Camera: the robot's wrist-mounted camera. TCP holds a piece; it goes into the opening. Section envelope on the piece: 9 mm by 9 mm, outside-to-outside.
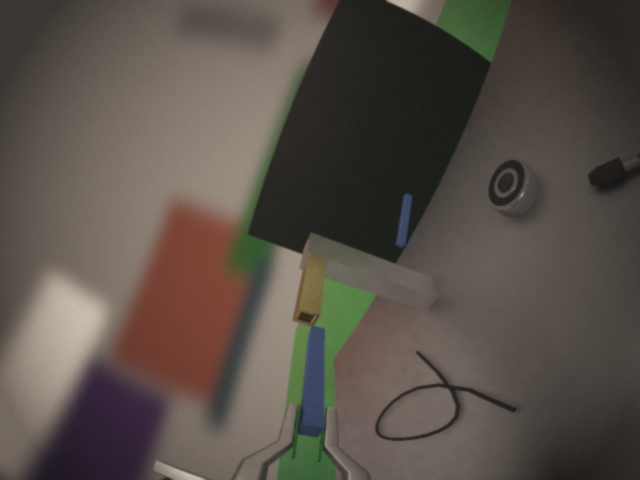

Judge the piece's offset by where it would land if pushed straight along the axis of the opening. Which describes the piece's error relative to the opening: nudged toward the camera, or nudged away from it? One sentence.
It's nudged away from the camera.

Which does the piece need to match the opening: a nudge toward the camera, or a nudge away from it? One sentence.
It needs a nudge toward the camera.

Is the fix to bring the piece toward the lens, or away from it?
Toward the lens, 8.7 mm.

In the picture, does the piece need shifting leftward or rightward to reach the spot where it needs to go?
It needs shifting leftward.

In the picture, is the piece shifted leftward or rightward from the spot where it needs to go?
It's shifted rightward.

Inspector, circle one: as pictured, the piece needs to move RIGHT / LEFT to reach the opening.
Left

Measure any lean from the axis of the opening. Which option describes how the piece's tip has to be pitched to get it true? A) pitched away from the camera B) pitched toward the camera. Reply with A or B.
B

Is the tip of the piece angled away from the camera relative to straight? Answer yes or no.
yes

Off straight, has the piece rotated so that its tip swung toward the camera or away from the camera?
Away from the camera
